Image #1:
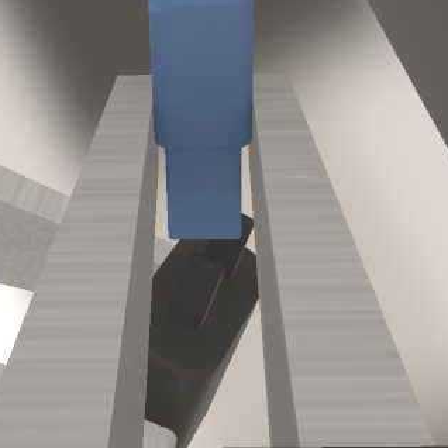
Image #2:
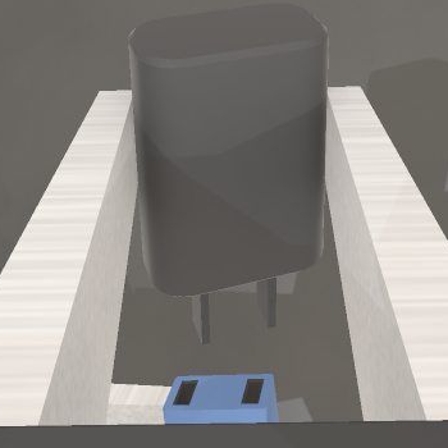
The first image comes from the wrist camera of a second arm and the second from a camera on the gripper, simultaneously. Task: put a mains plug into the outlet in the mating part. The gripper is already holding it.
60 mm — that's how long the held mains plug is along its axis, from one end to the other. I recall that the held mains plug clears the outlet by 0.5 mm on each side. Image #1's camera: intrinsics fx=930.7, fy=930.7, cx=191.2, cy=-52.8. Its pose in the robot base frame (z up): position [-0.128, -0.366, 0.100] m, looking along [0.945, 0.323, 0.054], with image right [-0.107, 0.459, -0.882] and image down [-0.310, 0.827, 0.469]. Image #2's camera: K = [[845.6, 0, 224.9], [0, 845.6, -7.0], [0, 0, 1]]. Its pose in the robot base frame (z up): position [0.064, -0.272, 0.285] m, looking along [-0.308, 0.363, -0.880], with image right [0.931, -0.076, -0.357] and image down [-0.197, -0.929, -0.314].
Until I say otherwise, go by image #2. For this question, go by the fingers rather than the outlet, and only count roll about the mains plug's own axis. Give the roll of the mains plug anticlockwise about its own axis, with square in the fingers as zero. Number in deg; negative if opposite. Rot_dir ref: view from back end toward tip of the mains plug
18

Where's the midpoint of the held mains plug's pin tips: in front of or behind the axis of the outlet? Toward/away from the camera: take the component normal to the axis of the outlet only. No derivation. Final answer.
behind

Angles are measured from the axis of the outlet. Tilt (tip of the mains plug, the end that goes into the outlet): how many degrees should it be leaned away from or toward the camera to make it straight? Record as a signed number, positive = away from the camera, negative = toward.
-17°

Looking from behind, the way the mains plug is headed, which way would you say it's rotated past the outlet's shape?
Counterclockwise.

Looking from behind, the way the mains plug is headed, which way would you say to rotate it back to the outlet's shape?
Clockwise.
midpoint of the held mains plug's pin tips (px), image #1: (223, 236)
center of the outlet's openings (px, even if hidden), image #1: (204, 198)
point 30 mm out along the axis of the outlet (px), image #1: (206, 336)
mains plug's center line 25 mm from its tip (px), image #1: (188, 323)
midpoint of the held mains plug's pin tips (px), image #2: (234, 325)
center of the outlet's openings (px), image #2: (219, 391)
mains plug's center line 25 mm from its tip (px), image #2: (232, 212)
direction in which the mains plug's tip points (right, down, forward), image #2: [0.02, 0.93, 0.37]
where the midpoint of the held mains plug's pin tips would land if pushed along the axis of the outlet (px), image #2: (241, 381)
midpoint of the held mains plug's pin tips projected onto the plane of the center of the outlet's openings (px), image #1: (223, 183)

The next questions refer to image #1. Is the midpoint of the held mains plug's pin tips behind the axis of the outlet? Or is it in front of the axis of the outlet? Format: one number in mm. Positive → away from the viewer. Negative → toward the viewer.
3.8

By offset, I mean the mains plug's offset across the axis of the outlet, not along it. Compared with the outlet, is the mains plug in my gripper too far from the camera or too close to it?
It's too far from the camera.
